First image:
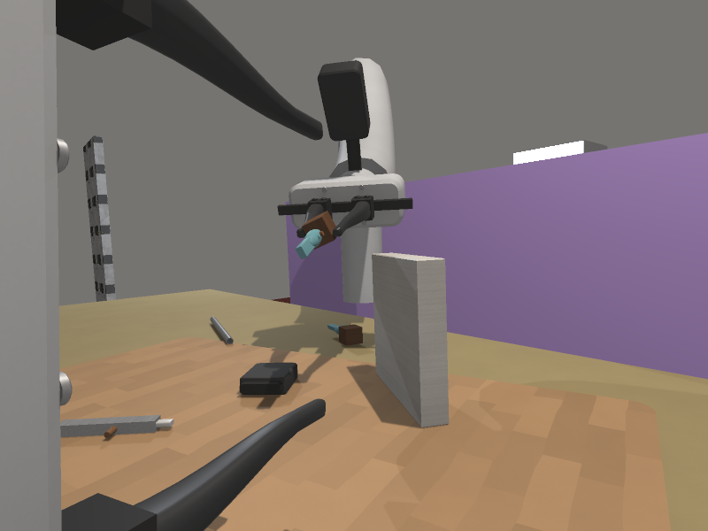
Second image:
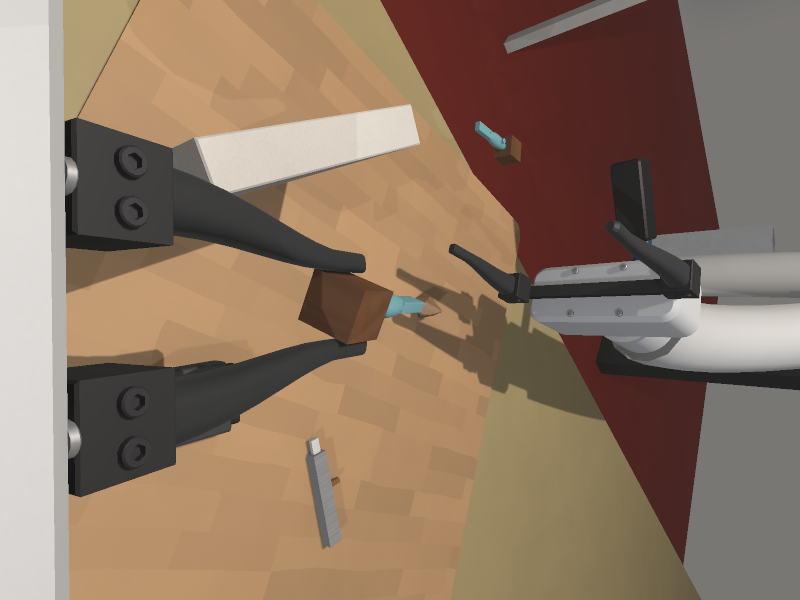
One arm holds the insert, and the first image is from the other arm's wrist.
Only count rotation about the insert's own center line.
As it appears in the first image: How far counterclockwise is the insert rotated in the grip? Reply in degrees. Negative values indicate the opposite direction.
+23

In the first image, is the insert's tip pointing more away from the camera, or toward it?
toward

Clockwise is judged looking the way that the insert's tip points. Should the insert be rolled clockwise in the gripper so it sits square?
no

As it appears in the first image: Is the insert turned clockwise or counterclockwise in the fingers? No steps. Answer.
counterclockwise
